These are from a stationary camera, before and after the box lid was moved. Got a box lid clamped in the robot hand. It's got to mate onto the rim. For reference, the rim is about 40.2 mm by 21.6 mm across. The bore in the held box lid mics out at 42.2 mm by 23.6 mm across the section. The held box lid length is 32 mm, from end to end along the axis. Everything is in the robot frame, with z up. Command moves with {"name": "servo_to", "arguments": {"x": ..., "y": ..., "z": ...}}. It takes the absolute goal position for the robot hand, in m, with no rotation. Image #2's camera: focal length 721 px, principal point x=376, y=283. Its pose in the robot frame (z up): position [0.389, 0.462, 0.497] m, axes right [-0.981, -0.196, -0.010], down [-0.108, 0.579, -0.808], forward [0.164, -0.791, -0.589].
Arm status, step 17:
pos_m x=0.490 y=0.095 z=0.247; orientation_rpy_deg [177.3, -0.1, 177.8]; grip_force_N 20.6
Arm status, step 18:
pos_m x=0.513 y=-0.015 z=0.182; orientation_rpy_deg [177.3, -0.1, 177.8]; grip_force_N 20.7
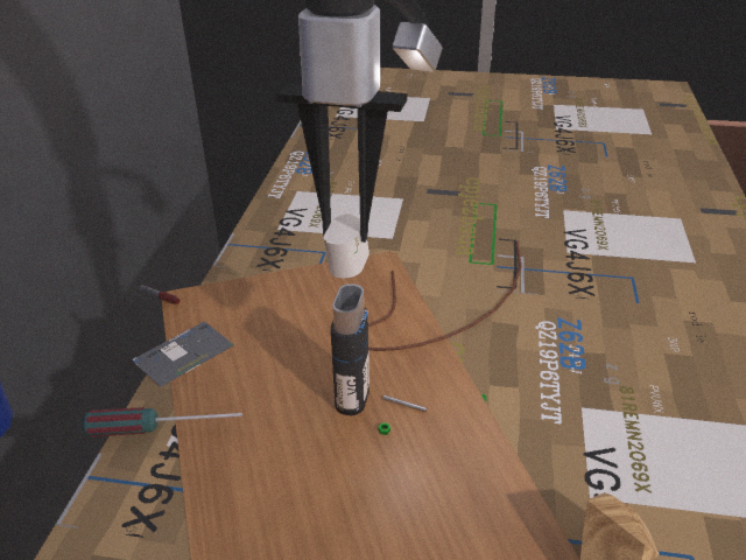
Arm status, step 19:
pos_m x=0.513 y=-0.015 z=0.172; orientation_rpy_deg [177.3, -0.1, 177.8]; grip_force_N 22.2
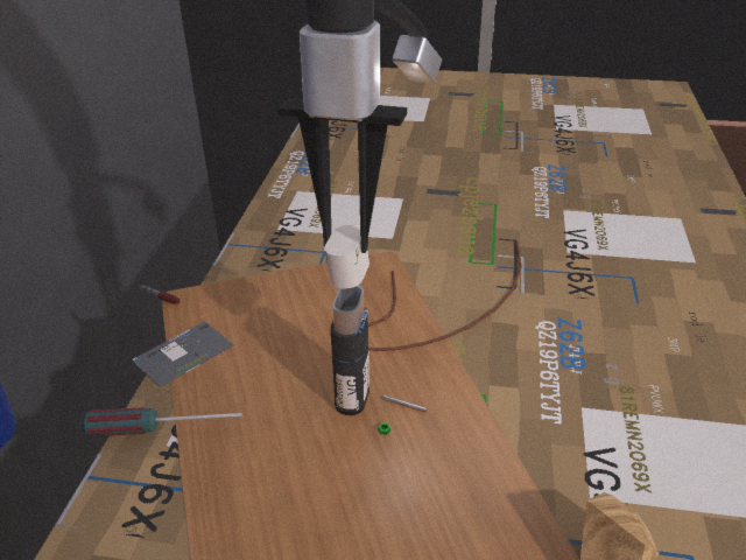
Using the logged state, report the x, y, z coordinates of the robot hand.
x=0.513 y=-0.015 z=0.172
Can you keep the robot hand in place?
{"name": "servo_to", "arguments": {"x": 0.513, "y": -0.015, "z": 0.172}}
